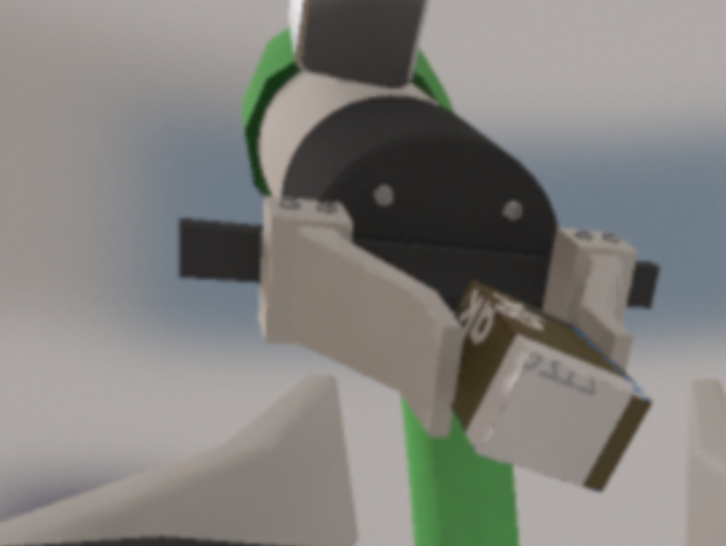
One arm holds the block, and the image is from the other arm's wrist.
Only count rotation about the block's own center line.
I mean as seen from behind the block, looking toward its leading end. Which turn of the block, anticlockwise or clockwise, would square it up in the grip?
Clockwise
